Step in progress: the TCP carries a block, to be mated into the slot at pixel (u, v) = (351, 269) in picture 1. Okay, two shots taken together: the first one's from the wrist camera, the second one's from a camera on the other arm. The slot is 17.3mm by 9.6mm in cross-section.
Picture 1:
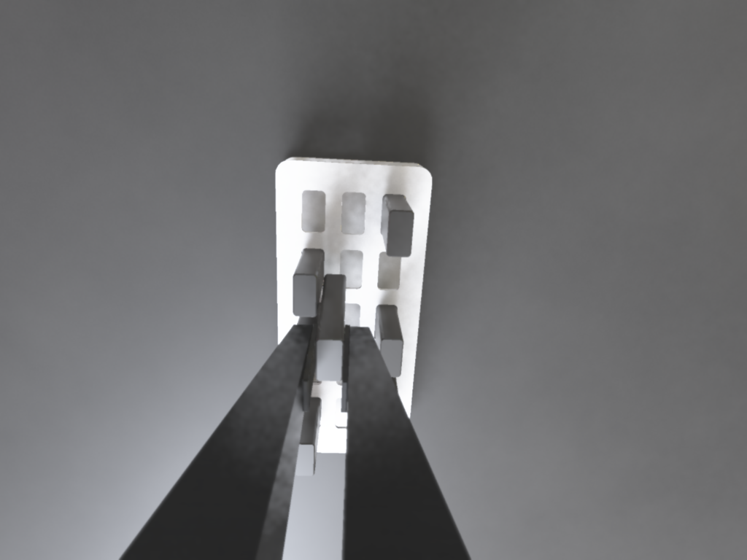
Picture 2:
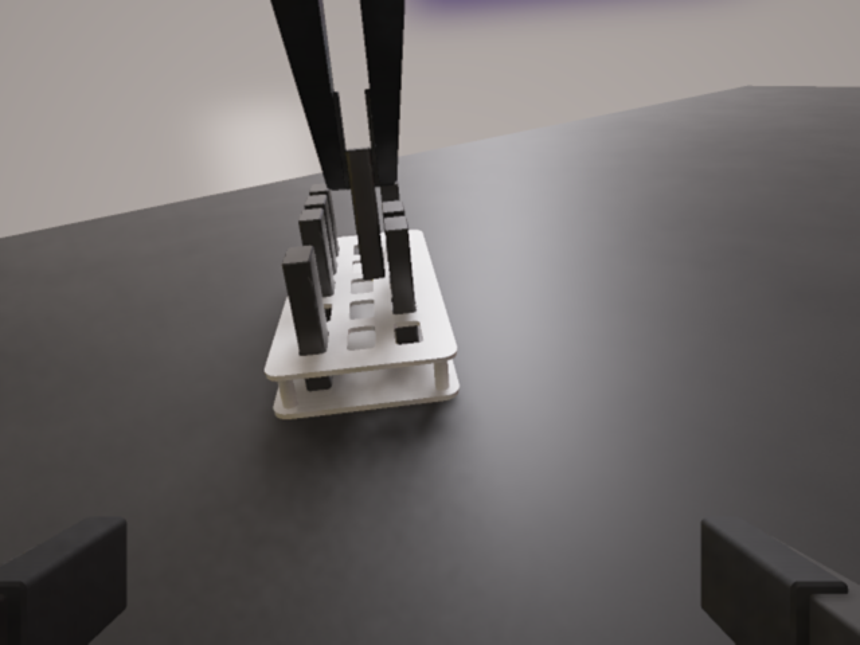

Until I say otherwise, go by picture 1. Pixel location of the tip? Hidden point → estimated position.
(335, 292)

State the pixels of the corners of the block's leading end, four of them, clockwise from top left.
(325, 274), (345, 275), (344, 309), (325, 308)

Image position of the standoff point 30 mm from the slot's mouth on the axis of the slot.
(350, 295)

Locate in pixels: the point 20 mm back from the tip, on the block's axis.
(332, 317)

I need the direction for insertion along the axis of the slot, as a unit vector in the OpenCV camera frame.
[-0.03, -0.33, 0.94]

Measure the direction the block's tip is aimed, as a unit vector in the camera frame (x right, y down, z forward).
[-0.03, -0.44, 0.90]

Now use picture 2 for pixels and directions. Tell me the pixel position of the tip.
(374, 274)

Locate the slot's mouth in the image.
(361, 308)

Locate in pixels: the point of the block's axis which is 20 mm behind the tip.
(367, 222)

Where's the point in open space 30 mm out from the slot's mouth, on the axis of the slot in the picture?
(351, 232)

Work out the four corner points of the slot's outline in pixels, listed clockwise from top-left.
(349, 301), (374, 298), (374, 317), (348, 320)

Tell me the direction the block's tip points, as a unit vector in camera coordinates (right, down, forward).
[0.09, 0.94, 0.33]

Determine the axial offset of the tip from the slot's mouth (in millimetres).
11

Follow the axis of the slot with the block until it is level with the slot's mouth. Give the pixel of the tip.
(377, 300)

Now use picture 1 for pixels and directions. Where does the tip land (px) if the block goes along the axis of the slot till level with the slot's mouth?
(336, 282)

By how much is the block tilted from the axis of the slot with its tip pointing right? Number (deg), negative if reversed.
-1

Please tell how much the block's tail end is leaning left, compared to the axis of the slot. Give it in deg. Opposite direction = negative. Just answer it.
-1

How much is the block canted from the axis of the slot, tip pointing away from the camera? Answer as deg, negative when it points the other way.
-7

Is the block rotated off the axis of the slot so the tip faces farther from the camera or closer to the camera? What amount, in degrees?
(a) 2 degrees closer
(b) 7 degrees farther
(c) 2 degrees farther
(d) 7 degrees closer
d

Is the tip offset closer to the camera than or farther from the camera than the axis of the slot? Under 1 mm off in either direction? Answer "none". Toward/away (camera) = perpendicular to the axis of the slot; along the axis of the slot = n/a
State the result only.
Farther

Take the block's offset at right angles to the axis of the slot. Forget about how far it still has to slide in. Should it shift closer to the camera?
Yes

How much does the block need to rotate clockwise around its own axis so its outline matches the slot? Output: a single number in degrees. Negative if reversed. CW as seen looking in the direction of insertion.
0

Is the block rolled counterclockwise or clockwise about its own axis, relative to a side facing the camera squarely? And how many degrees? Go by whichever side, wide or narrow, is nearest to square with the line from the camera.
3 degrees counterclockwise

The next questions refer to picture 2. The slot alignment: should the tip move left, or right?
Left
